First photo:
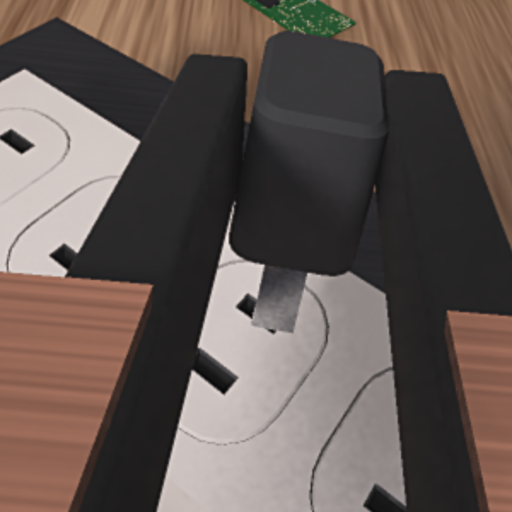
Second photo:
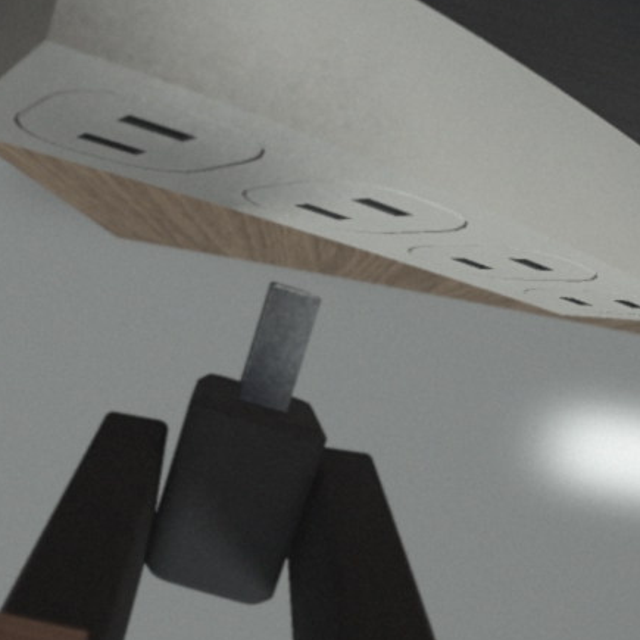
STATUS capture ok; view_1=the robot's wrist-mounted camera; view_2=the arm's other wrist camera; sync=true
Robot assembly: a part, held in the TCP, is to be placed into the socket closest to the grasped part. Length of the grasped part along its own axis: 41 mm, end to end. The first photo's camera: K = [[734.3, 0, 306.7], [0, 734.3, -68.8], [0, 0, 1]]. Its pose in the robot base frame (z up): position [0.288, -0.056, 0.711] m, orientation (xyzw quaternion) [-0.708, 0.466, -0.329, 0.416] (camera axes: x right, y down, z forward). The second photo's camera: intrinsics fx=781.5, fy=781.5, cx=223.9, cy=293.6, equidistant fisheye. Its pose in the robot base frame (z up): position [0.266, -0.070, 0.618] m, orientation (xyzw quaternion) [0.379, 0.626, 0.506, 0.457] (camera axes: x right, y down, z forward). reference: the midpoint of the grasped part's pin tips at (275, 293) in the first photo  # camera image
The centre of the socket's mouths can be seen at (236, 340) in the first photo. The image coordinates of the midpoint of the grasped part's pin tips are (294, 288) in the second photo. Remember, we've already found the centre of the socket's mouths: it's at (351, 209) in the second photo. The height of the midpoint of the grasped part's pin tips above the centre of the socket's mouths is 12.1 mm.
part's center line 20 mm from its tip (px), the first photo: (298, 191)
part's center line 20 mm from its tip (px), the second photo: (251, 428)
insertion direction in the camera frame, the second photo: [0.19, -0.98, 0.07]

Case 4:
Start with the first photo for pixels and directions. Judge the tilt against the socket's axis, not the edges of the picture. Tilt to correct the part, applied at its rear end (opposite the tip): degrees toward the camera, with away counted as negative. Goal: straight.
6.2°
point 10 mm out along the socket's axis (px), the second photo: (339, 281)
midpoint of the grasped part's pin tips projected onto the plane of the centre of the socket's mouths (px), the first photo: (271, 343)

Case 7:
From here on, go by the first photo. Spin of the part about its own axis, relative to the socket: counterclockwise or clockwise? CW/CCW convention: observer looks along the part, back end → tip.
counterclockwise

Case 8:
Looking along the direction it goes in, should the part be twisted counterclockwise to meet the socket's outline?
No.
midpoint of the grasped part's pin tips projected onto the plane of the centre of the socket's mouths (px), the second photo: (310, 201)
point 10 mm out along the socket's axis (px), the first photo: (239, 299)

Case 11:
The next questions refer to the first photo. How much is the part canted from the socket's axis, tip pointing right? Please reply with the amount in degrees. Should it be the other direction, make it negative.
-6.2

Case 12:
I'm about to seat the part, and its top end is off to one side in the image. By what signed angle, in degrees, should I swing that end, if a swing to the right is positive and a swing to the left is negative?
-6.2°
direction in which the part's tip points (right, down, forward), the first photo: [-0.19, 0.92, 0.33]
